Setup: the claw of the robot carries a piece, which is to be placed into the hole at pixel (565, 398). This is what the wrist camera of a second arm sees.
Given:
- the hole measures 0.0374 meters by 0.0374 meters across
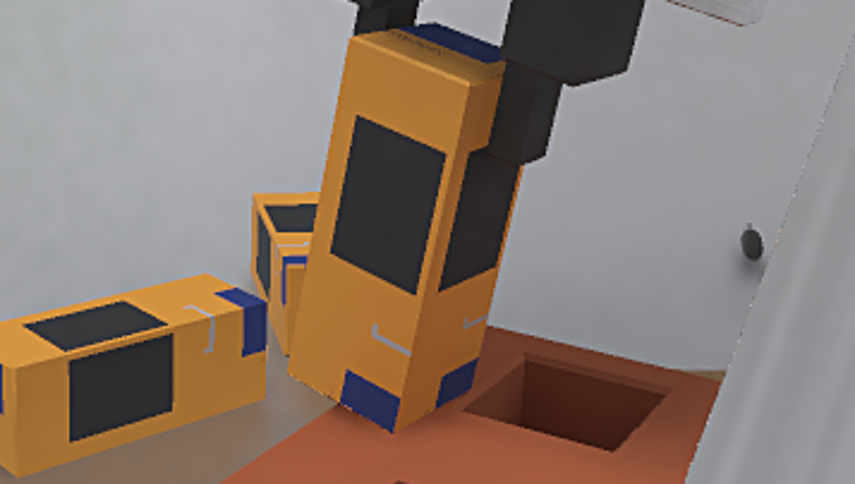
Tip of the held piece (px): (379, 383)
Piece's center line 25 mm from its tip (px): (400, 287)
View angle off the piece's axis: 60.7°
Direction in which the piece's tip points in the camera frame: [-0.20, 0.92, 0.33]
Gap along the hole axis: 0.0028 m
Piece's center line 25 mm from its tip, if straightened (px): (384, 281)
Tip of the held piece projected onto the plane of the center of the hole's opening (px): (379, 394)
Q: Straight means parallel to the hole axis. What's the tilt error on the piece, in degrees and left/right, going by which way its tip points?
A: 8.7° left
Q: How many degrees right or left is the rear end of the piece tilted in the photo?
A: 8.7° right.
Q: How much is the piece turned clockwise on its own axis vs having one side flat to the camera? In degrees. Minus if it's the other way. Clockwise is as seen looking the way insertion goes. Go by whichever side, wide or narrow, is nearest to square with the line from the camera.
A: 31.3
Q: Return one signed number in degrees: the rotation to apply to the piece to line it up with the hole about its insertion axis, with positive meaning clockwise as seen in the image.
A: -6.7
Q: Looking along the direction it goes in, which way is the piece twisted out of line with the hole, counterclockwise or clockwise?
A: It's twisted 6.7° clockwise out of line.
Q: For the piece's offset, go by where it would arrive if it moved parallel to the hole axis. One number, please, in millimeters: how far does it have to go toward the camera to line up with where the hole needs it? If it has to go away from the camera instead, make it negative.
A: -5.6 mm
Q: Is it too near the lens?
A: Yes
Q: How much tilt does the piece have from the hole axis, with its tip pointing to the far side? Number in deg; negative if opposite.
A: 5.1
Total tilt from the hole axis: 10.0°
